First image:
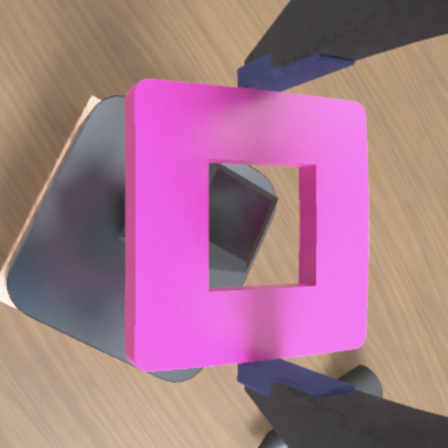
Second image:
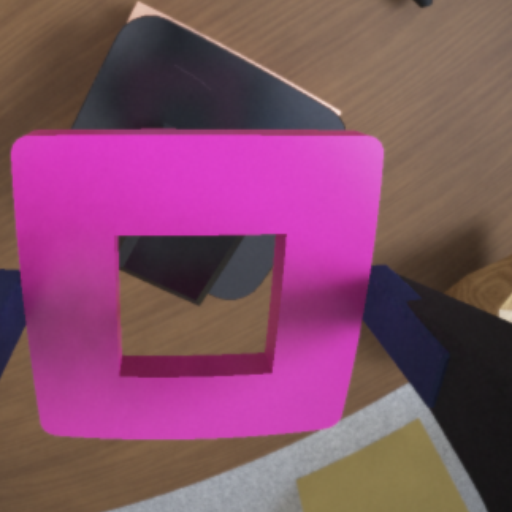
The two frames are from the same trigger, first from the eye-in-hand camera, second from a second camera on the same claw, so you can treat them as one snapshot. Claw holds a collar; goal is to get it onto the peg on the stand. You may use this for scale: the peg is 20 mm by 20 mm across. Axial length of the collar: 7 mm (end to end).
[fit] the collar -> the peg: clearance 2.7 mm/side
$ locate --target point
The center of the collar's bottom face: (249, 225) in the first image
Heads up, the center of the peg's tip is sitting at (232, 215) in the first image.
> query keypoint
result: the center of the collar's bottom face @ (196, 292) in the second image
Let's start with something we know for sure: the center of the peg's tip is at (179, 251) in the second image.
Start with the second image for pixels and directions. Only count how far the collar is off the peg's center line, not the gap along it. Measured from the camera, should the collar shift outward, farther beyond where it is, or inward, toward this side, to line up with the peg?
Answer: Inward
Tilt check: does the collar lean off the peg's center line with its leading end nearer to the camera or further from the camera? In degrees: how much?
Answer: Further, 3.8 degrees
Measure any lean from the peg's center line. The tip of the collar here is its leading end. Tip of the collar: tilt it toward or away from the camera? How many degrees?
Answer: Toward, 3.8°
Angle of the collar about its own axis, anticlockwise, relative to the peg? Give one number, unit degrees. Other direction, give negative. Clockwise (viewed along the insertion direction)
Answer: 27.3
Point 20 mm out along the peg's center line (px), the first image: (272, 210)
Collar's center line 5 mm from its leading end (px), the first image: (261, 225)
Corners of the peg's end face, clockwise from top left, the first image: (217, 168), (272, 201), (246, 261), (188, 230)
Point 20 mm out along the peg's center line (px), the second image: (180, 308)
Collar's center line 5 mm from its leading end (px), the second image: (198, 306)
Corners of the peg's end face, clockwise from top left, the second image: (161, 198), (237, 235), (196, 300), (123, 266)
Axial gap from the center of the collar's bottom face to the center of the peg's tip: 12 mm
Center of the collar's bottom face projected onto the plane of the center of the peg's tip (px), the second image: (193, 259)
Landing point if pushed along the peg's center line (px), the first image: (226, 227)
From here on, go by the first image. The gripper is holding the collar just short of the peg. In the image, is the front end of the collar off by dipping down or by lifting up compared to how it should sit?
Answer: up
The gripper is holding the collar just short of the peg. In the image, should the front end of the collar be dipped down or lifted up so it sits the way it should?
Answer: down
